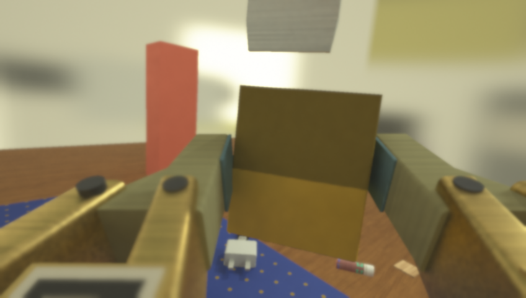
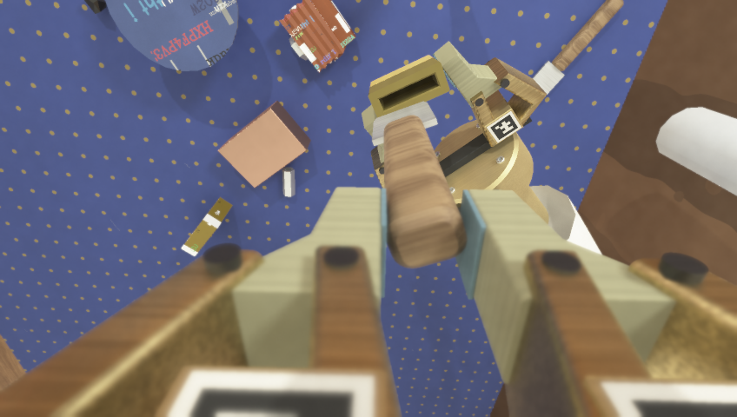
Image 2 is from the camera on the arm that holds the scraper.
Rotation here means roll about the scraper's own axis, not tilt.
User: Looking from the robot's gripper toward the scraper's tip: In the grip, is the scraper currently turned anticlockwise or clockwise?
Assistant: anticlockwise
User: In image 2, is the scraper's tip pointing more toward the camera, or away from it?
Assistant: away
